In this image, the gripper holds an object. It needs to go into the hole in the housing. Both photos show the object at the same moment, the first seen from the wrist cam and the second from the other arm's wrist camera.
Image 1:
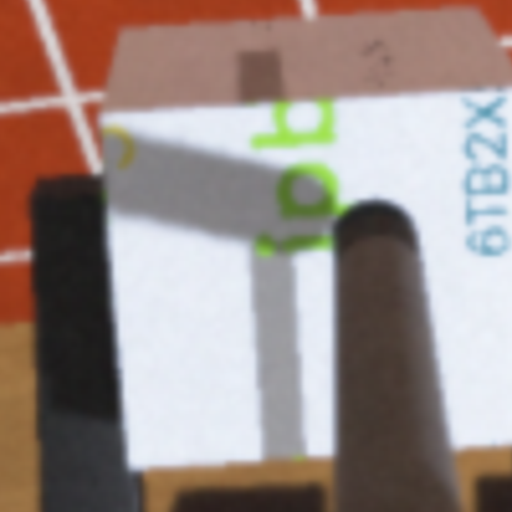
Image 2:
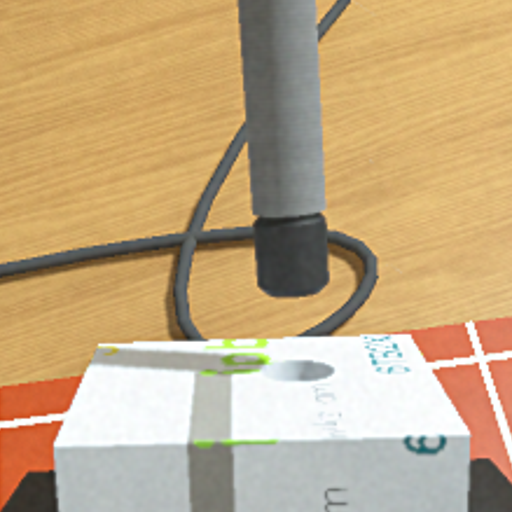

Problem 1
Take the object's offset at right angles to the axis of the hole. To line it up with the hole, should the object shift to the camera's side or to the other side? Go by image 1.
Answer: the other side
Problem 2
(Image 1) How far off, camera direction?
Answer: 1.3 mm too close to the camera.
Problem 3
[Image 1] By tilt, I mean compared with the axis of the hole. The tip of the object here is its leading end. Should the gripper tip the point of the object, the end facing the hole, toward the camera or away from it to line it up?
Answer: Toward the camera
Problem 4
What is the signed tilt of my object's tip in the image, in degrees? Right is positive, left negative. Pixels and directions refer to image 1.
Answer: 2°
